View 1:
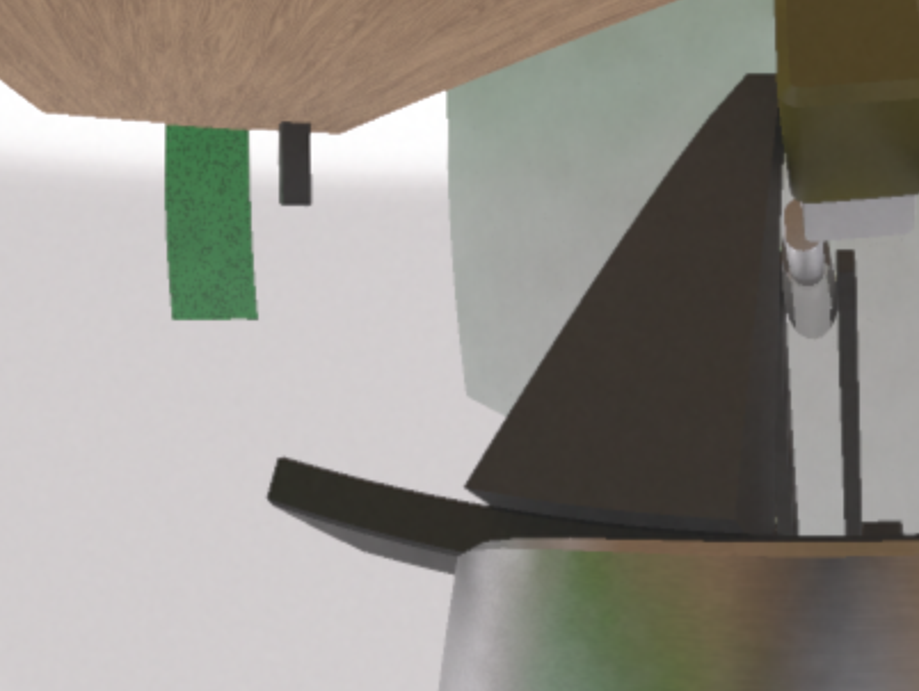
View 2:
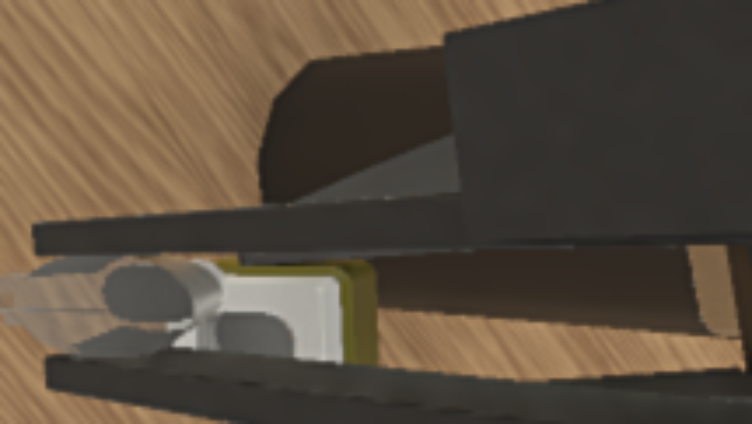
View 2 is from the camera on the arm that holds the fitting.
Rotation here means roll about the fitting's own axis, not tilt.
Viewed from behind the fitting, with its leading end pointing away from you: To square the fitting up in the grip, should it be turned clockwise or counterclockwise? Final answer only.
Counterclockwise

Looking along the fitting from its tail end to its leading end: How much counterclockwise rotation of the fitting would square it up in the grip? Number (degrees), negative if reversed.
4

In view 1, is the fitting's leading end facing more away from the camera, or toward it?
Toward

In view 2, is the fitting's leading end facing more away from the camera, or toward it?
Away

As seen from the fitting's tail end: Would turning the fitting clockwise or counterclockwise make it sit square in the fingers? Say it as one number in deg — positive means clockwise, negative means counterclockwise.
-4
